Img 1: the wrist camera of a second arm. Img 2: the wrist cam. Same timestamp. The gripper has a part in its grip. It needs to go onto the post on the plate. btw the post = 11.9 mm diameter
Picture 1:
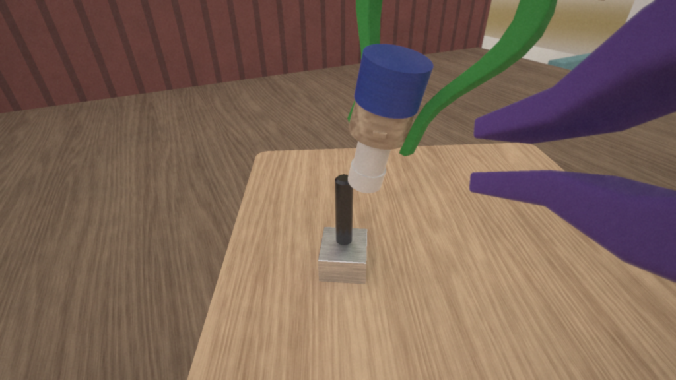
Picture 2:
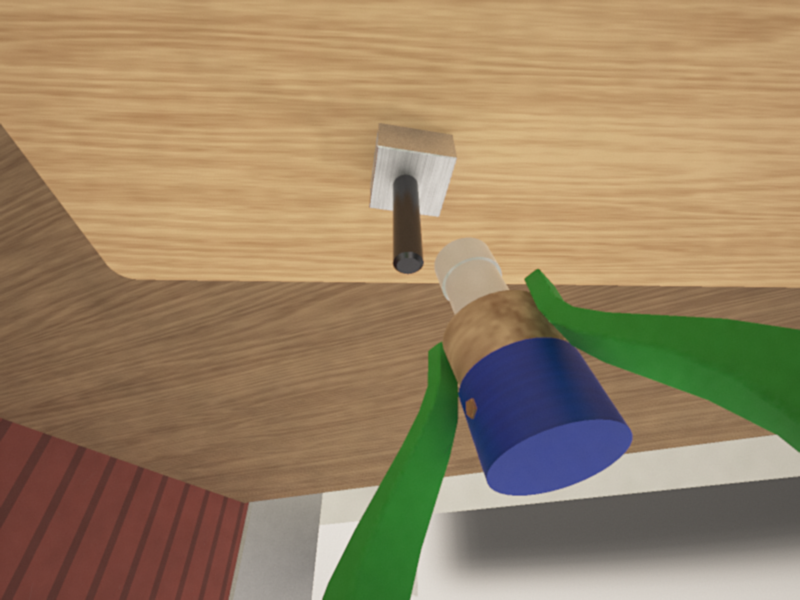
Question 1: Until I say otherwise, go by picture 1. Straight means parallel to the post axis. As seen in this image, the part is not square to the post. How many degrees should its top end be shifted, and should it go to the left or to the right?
10 degrees, to the left
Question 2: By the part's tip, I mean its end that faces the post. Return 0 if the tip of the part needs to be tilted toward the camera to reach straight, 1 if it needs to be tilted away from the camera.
0
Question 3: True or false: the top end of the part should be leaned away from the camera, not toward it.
True
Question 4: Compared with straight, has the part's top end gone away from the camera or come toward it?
Toward
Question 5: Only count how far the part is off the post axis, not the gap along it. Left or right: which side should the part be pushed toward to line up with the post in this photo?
left
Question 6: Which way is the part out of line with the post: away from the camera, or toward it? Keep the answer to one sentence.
It is out of line toward the camera.
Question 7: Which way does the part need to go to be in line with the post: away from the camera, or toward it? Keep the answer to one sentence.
It needs to go away from the camera.
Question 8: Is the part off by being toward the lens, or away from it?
Toward the lens, 16.7 mm.
